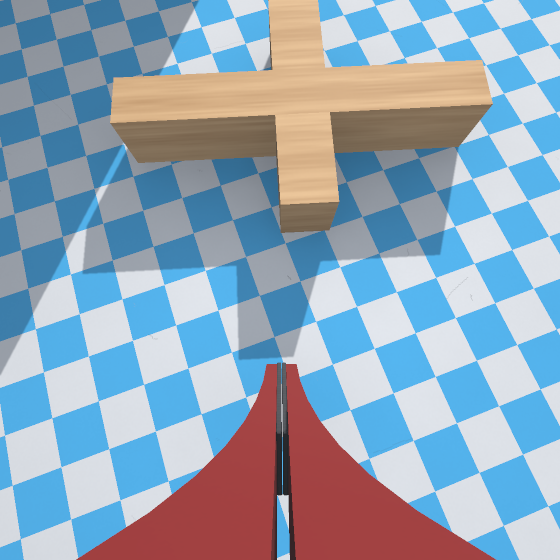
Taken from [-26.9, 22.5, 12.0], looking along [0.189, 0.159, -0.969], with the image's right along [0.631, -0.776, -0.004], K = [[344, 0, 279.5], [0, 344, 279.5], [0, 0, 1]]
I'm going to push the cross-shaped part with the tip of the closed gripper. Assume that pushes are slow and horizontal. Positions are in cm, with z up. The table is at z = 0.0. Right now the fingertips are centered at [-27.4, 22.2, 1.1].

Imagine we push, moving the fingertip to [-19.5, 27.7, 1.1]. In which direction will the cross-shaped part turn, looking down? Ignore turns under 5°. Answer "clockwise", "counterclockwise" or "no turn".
no turn
